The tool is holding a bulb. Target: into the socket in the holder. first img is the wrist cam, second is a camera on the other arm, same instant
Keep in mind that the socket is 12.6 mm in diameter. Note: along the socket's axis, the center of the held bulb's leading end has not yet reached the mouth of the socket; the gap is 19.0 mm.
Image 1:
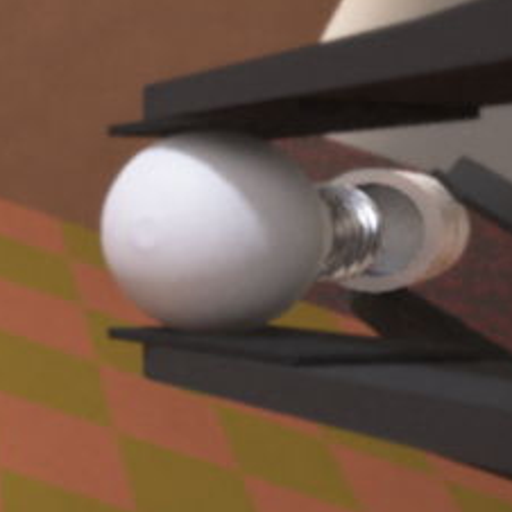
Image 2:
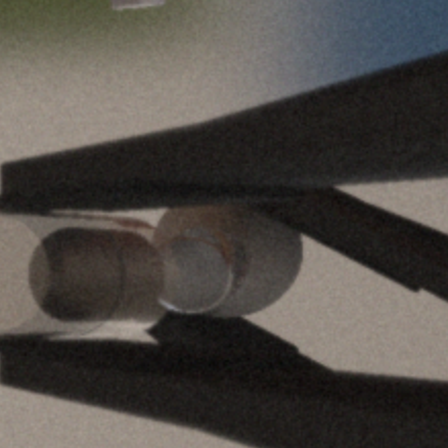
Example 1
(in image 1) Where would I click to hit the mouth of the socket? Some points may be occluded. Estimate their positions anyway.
(370,230)

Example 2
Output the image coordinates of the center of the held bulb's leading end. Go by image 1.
(337,232)

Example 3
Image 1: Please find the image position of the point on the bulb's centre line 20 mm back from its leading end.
(241,232)

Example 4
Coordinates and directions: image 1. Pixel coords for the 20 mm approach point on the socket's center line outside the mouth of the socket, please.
(338,233)

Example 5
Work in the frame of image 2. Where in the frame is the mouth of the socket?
(119,275)

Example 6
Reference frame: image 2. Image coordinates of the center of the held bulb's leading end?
(188,275)

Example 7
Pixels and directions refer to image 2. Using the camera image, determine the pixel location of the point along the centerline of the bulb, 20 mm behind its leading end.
(217,255)

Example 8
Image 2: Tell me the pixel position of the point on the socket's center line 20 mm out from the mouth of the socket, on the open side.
(192,276)

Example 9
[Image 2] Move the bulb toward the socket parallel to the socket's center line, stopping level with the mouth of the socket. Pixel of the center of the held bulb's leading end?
(118,274)

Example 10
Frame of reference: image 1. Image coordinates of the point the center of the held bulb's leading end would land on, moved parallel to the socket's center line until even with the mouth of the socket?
(368,230)

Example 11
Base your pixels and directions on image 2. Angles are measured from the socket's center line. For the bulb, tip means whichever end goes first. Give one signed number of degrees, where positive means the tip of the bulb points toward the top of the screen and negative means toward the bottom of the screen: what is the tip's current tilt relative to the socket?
-9.3

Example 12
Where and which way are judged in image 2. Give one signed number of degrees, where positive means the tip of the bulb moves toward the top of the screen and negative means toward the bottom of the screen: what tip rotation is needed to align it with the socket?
9.3

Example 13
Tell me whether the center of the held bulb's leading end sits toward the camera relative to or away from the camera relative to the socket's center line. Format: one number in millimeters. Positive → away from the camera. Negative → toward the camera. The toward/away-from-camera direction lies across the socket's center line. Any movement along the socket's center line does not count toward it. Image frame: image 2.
+0.2

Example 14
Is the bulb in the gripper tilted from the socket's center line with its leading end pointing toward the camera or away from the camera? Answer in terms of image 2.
toward

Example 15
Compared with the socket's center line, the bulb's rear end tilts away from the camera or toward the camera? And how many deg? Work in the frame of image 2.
14.6° away

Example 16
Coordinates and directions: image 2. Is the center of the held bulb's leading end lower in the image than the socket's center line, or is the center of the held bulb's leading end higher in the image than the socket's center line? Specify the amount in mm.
0.1 mm higher

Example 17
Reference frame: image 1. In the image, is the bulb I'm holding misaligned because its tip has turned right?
Yes
